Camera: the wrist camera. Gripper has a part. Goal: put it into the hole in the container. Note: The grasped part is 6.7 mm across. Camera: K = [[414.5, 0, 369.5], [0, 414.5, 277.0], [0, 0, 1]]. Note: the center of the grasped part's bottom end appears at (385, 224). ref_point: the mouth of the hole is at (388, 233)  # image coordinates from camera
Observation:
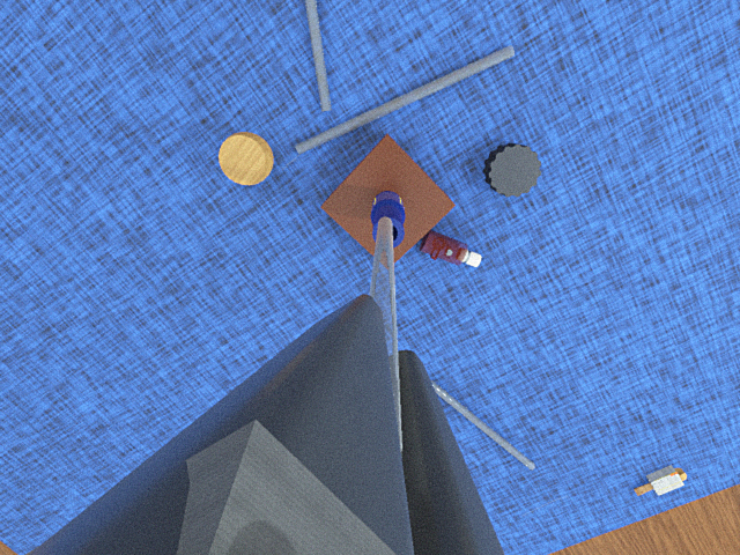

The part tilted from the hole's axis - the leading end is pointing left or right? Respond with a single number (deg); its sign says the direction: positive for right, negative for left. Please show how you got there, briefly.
Leading end at (385, 224)
50 mm back along its center line: (384, 250)
If it were straight, that would be at (385, 257)
The difference has a component of 1.2 px left
At about 2.79 px/mm, that's 1.2 / 2.79 = 0.4 mm
Its rear end leans asin(0.4 / 50) = 0° that way
So: 0

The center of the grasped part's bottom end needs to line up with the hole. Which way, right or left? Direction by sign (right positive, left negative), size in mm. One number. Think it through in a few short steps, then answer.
Leading end at (385, 224), hole at (388, 233)
Gap along the axis ≈ 11.2 mm
Pushed straight in, it lands at (385, 218)
Its miss has a component of 3.5 px left
Scale that way ≈ 2.0 px/mm
Offset = 3.5 / 2.0 = 1.8 mm
So: 1.8

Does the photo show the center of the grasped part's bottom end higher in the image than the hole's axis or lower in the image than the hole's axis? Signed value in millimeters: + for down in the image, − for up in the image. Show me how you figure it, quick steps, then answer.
Leading end at (385, 224), hole at (388, 233)
Gap along the axis ≈ 11.2 mm
Pushed straight in, it lands at (385, 218)
Its miss has a component of 14.9 px up in the image
Scale that way ≈ 1.95 px/mm
Offset = 14.9 / 1.95 = 7.6 mm
So: -7.6

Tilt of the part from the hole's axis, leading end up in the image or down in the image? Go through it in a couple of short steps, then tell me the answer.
Leading end at (385, 224)
50 mm back along its center line: (384, 250)
If it were straight, that would be at (385, 257)
The difference has a component of 6.3 px up in the image
At about 2.66 px/mm, that's 6.3 / 2.66 = 2.4 mm
Its rear end leans asin(2.4 / 50) = 3° that way, so its leading end points down in the image
So: Down
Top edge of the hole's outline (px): (388, 224)
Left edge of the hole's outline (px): (379, 233)
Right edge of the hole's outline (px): (397, 233)
